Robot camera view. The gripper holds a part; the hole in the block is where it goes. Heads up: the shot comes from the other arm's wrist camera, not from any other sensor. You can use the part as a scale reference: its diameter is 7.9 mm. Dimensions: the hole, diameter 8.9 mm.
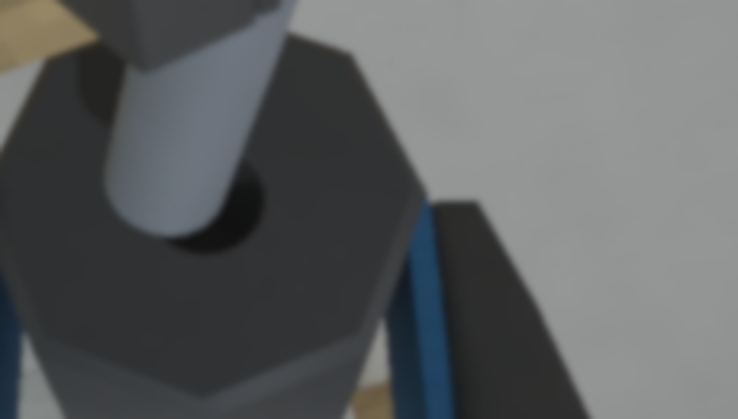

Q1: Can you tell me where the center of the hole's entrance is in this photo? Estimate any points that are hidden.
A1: (204, 196)
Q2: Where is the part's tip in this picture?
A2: (164, 181)
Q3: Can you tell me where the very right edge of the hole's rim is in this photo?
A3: (264, 193)
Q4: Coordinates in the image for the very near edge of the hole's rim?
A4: (208, 252)
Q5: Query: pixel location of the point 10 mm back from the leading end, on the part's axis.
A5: (190, 94)
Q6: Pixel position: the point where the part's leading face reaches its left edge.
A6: (104, 178)
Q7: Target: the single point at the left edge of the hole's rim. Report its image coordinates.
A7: (145, 199)
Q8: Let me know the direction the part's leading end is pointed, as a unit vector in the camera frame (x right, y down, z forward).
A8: [-0.16, 0.51, 0.84]
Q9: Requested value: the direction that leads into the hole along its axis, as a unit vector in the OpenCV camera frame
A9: [0.02, 0.40, 0.92]
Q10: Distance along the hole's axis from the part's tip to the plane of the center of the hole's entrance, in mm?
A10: 12.0 mm
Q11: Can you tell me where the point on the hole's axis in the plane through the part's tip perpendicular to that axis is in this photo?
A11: (203, 126)
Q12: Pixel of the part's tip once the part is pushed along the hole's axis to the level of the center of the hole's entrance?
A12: (171, 246)
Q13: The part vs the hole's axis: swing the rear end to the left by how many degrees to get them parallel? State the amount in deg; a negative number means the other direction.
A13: 11
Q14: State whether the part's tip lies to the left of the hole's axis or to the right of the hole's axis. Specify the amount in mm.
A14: Left, 2.7 mm
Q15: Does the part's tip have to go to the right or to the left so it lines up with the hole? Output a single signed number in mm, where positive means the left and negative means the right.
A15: -2.7
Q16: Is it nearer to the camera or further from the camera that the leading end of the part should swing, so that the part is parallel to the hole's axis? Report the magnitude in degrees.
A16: Further, 7°
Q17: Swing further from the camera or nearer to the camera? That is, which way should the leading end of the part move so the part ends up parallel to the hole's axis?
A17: Further
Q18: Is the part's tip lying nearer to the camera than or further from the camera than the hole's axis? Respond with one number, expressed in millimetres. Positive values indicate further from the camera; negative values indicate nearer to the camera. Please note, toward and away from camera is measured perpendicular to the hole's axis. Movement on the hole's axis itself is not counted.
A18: -3.8
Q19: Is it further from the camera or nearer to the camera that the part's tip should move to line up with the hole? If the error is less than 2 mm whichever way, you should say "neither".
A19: Further
